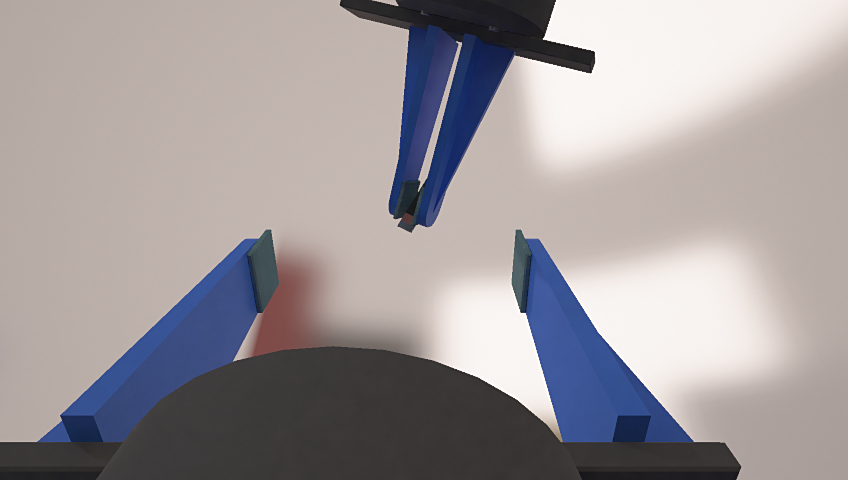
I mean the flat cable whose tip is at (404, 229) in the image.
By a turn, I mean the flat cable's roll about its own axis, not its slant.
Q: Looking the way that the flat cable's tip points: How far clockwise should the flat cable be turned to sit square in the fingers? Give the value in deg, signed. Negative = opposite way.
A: 12
